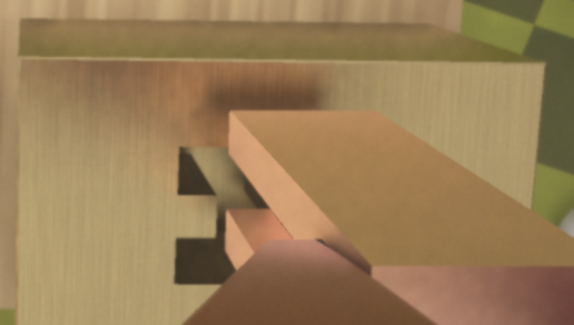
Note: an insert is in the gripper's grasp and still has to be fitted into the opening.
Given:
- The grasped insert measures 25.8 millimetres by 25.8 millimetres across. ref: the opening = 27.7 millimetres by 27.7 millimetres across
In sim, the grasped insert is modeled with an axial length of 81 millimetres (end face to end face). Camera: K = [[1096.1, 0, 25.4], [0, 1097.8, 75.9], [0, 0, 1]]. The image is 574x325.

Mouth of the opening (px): (247, 217)
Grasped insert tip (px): (299, 181)
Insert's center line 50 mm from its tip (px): (391, 279)
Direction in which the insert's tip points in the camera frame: [0.00, -0.17, 0.99]
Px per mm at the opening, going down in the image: 5.0
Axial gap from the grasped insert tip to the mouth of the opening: 14.2 mm
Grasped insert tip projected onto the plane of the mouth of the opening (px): (281, 161)
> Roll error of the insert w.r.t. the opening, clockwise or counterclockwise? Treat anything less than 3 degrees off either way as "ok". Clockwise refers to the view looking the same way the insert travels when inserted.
ok
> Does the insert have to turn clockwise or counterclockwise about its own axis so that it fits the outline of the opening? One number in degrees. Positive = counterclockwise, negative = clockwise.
-1
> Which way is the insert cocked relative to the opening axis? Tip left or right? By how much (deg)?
0 degrees
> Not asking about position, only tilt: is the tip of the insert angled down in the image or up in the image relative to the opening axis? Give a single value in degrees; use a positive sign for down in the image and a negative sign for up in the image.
0
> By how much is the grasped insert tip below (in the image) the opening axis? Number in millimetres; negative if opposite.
-11.1
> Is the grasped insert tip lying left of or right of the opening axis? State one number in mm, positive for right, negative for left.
6.1
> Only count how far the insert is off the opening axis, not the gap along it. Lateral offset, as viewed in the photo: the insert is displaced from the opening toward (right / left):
Right
